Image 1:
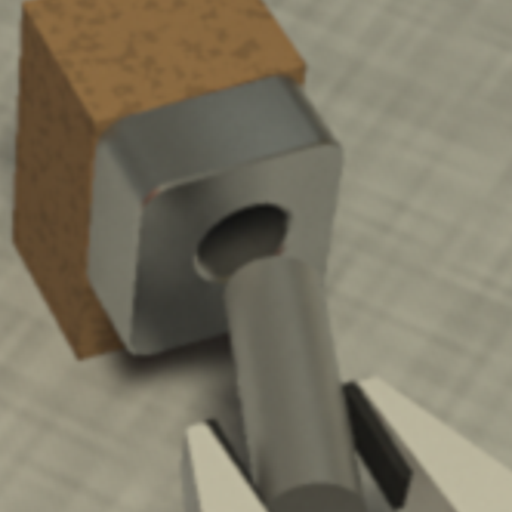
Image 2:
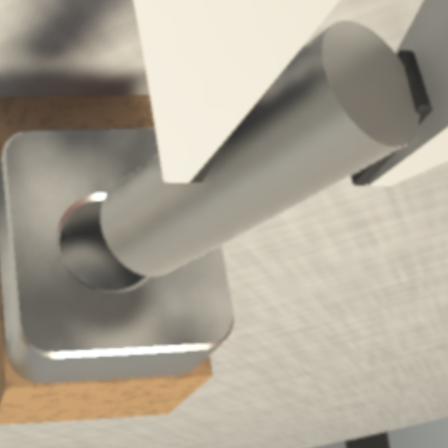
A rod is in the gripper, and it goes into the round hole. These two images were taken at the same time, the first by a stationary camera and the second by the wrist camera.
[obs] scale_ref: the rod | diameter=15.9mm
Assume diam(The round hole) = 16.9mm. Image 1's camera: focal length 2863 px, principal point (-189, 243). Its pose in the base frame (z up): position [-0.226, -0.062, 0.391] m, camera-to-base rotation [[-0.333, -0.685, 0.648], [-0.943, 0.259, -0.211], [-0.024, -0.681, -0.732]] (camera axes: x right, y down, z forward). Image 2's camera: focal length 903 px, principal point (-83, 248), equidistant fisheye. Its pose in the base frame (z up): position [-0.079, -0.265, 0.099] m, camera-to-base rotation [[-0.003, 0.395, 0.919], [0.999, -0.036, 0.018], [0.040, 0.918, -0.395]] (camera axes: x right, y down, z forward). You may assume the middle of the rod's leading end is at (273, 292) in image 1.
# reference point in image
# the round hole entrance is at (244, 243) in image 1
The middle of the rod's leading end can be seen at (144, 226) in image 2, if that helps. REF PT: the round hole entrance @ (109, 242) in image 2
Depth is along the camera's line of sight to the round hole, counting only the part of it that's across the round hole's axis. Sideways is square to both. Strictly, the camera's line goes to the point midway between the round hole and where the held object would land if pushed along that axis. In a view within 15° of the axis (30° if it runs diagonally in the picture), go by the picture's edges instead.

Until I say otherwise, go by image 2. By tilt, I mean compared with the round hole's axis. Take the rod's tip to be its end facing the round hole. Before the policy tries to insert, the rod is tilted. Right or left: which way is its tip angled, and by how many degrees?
Left, 18 degrees
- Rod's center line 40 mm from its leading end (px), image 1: (305, 473)
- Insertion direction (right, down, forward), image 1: [-0.33, -0.68, 0.65]
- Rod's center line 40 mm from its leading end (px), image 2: (320, 115)
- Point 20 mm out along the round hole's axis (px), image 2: (135, 188)
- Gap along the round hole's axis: 14.7 mm
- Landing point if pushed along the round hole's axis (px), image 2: (124, 263)
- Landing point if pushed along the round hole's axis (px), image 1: (234, 230)
